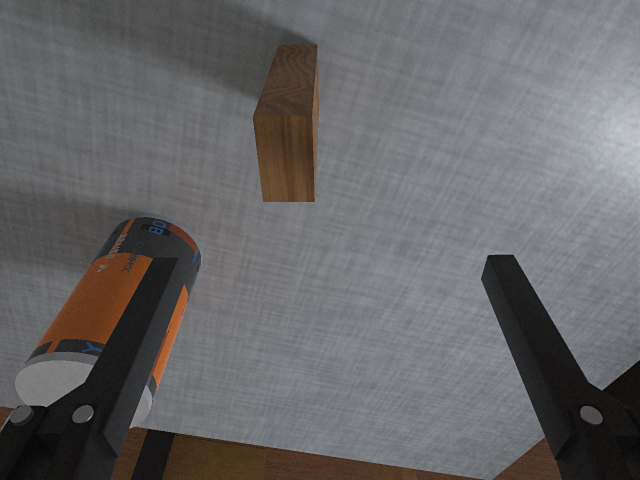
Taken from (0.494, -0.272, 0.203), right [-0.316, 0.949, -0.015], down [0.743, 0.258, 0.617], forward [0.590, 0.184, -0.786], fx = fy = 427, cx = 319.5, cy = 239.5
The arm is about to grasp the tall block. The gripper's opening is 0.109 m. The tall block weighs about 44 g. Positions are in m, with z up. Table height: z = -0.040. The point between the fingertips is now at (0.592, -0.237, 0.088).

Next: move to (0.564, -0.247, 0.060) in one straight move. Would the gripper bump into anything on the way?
No

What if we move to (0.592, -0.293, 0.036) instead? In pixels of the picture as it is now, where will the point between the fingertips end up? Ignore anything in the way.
(208, 157)

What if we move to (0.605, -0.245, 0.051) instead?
(303, 229)

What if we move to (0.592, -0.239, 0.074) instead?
(327, 243)

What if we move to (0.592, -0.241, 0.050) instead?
(322, 207)

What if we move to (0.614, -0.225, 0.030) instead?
(338, 228)

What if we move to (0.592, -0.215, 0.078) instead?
(384, 265)

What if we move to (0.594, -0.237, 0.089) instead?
(329, 274)
